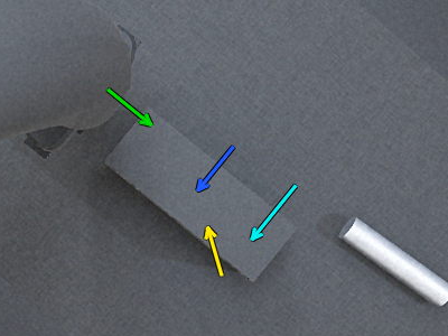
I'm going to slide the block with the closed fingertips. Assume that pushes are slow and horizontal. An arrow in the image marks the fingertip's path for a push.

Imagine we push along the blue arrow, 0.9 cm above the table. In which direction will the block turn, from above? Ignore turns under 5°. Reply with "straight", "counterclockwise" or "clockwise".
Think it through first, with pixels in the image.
The push goes from (232, 147) to (198, 189).
In the image, it goes mostly down.
The center of mass is at (196, 194).
The push's line passes through the center of mass.
Pushing down, through the center of mass, slides it with almost no turn.
Answer: straight
